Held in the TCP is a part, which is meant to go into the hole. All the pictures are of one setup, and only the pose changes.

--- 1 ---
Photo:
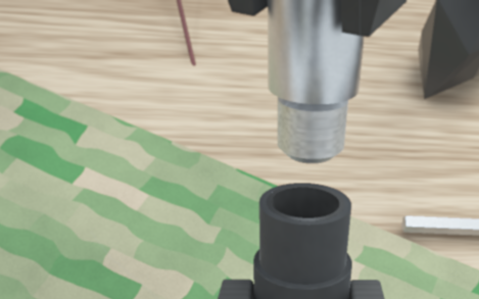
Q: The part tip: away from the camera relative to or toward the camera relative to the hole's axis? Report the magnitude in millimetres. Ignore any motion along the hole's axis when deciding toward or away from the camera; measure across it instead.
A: 4 mm away

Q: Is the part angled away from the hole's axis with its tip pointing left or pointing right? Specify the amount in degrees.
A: 0°

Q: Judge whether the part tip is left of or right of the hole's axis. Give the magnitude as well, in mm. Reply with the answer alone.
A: 1 mm right
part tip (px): (310, 153)

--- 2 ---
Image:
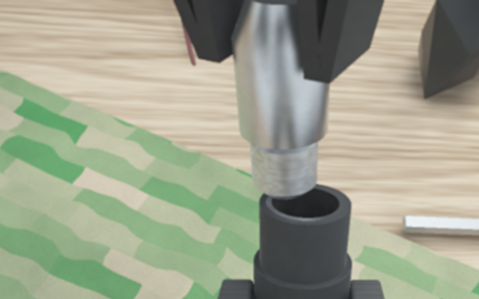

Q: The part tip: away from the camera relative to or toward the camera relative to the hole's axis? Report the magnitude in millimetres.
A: 3 mm away

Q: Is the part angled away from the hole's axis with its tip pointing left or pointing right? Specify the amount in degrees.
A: 2° right

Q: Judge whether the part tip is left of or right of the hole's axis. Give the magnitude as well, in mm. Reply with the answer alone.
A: 5 mm left
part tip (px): (285, 186)

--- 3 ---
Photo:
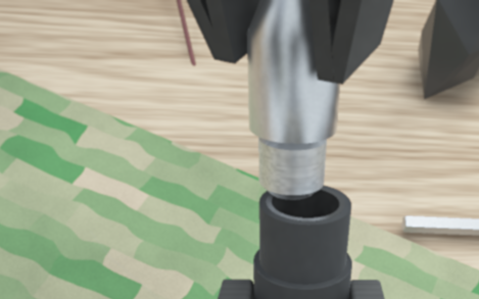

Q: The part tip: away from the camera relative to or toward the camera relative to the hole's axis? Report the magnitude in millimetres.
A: 2 mm away

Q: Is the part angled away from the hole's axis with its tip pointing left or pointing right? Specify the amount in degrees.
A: 0°

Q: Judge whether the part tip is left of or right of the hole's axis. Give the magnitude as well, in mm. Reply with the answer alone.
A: 3 mm left
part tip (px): (291, 189)

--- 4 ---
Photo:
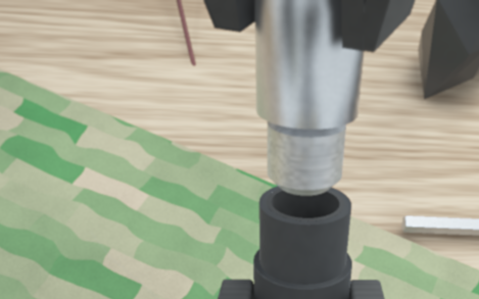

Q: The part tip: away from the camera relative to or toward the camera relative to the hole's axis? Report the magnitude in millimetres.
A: 12 mm toward

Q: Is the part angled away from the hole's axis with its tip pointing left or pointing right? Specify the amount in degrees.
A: 0°

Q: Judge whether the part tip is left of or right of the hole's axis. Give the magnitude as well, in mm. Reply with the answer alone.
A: 0 mm
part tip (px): (304, 184)

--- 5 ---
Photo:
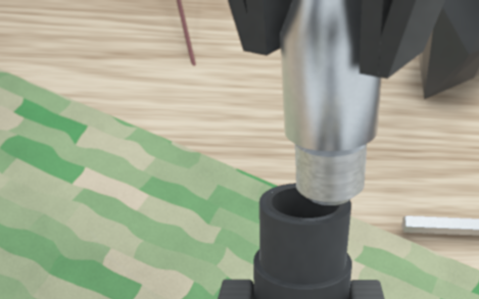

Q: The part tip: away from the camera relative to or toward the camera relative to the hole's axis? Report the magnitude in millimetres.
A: 3 mm toward

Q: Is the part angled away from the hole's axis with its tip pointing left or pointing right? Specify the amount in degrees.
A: 3° right

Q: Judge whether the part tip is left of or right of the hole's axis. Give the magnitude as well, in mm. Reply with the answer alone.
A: 5 mm right
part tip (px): (330, 192)

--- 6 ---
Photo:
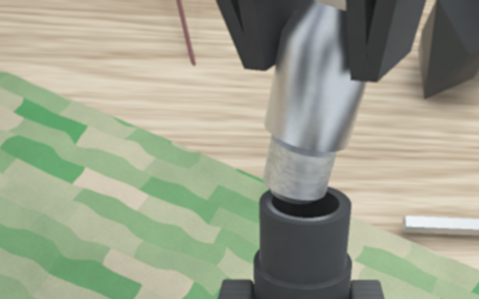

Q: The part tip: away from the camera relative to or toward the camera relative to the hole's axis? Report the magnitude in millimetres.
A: 2 mm away

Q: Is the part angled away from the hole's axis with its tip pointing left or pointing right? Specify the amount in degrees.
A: 11° left

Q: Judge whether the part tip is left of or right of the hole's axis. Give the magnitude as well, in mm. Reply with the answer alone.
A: 3 mm left
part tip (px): (292, 192)

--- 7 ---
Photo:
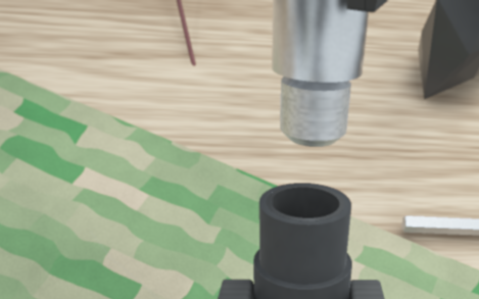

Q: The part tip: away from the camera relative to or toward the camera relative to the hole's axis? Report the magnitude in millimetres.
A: 6 mm away

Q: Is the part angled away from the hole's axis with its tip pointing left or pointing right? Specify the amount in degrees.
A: 1° left

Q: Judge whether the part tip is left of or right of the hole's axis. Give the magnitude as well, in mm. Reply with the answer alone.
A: 1 mm right
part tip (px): (312, 138)

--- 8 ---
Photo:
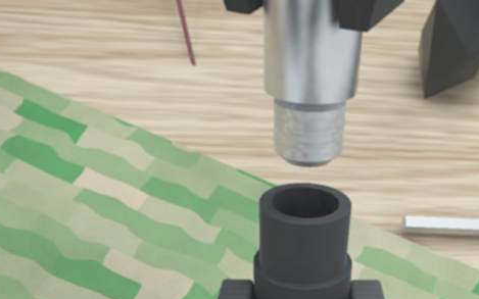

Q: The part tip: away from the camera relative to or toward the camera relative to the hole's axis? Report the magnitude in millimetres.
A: 0 mm

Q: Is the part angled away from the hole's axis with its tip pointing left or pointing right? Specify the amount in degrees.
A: 0°

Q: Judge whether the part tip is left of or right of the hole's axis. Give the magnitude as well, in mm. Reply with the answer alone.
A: 0 mm
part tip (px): (307, 157)
